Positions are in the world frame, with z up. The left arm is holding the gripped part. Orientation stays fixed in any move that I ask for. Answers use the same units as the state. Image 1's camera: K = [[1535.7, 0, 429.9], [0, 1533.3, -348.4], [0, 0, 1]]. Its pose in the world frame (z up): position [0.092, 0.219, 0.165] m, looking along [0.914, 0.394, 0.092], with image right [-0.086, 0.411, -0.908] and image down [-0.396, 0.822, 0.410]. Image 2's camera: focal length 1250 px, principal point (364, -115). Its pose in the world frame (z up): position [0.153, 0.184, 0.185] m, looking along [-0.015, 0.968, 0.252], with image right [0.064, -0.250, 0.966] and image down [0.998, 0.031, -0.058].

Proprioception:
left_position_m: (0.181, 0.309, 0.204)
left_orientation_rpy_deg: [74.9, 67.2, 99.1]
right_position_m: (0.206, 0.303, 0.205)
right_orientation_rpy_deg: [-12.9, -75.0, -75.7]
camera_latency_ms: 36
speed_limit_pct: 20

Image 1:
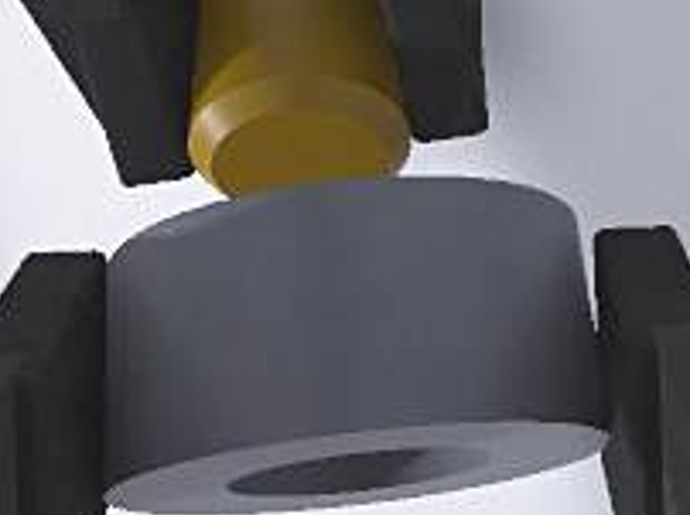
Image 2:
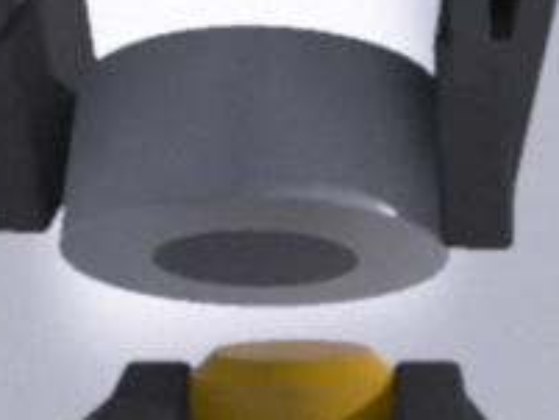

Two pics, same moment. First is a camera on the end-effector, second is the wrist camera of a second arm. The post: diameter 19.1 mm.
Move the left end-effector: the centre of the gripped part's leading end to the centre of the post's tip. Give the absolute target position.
(0.189, 0.306, 0.207)

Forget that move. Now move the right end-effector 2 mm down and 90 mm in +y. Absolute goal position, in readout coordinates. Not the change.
(0.206, 0.393, 0.203)
